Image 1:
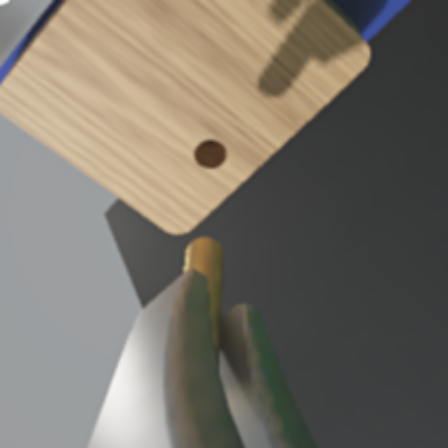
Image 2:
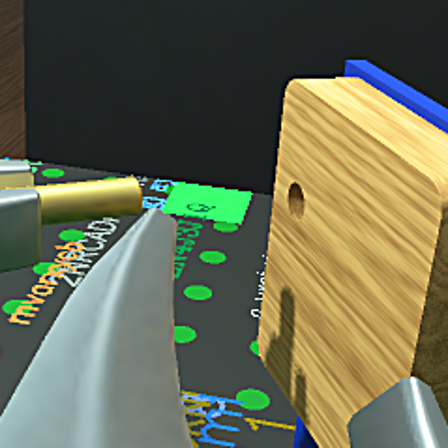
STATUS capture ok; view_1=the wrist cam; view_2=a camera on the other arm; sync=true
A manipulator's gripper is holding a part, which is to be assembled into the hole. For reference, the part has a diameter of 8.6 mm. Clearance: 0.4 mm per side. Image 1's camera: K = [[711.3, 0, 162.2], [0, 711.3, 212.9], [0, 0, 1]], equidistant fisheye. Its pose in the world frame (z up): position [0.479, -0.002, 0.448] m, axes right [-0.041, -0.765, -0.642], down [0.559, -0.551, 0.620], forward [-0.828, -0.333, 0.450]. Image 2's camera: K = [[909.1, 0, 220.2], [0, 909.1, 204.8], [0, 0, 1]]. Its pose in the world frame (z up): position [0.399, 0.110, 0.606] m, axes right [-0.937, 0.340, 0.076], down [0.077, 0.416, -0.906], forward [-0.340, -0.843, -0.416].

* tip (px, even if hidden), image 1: [205, 251]
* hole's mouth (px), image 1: [210, 154]
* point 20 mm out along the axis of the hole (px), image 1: [211, 193]
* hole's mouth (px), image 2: [296, 201]
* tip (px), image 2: [137, 195]
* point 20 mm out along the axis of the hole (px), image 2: [217, 208]
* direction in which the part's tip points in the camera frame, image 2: [0.91, -0.10, 0.39]
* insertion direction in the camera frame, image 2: [0.94, -0.08, 0.34]
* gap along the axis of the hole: 3.90 cm
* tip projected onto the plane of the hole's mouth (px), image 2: [295, 183]
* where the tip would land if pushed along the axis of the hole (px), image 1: [204, 166]

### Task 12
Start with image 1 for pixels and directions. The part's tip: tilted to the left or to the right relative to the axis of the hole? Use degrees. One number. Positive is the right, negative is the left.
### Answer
+3

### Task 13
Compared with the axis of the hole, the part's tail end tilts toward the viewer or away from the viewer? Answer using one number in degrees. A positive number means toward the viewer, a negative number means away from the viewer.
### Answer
+2

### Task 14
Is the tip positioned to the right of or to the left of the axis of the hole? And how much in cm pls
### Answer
0.18 cm left

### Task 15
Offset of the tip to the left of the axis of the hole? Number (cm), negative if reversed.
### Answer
+0.18

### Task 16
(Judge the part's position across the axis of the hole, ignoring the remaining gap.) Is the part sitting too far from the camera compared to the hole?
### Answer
Yes

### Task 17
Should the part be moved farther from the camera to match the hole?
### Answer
No

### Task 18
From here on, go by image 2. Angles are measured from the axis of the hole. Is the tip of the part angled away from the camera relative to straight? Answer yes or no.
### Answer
yes

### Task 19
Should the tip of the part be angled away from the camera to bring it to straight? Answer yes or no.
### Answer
no
